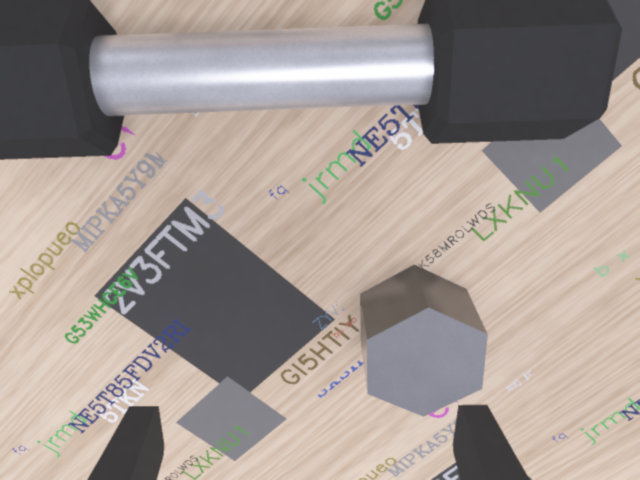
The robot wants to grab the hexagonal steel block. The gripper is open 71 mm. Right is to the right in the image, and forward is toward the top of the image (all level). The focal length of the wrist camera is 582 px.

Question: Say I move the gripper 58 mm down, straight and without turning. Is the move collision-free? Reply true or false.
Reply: true
